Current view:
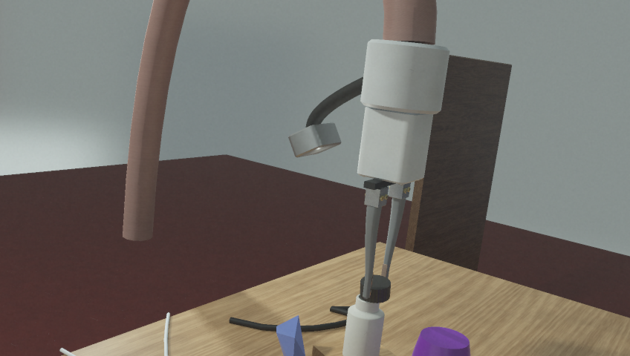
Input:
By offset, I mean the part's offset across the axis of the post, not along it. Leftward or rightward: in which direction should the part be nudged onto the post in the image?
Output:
Leftward

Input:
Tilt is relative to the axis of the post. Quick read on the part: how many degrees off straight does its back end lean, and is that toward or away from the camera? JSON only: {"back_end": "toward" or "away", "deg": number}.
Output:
{"back_end": "toward", "deg": 9.0}

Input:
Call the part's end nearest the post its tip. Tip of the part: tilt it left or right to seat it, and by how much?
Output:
Left by 3.7°
